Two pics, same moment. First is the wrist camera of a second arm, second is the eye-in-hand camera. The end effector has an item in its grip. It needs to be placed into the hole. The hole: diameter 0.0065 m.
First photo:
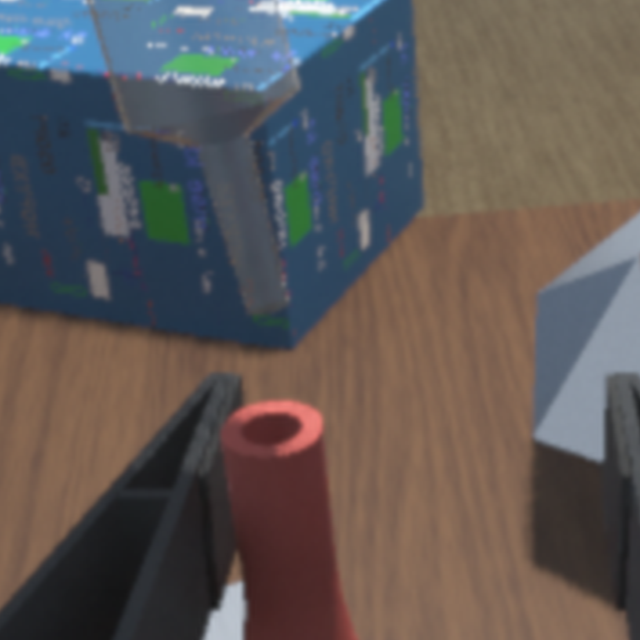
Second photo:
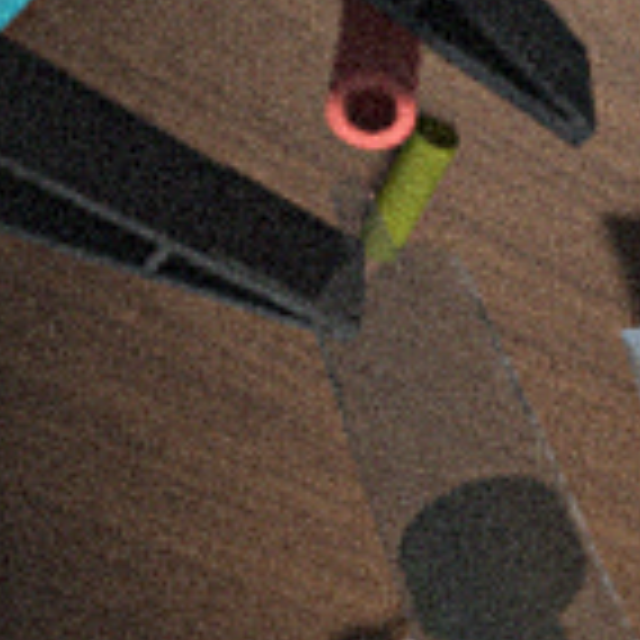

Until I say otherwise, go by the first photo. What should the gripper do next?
Tilt the item's rear end 8° to the right and 16° nearer to the camera, pivoting on its tip. Move the item 1.2 mm to the left and 0.7 mm further from the camera. Then slide it straight in.
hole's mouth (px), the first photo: (271, 428)
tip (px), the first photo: (269, 308)
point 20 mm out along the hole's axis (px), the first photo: (249, 254)
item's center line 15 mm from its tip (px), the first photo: (227, 159)
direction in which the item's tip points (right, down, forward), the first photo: [0.23, 0.93, 0.28]
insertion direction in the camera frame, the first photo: [0.03, 0.85, 0.52]
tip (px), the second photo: (349, 191)
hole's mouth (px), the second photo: (370, 111)
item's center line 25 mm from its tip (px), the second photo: (408, 343)
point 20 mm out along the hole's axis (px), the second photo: (356, 218)
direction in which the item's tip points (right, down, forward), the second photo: [-0.32, -0.66, 0.68]
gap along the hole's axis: 14.3 mm
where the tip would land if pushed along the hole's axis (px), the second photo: (360, 116)
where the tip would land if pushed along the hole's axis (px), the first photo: (284, 430)
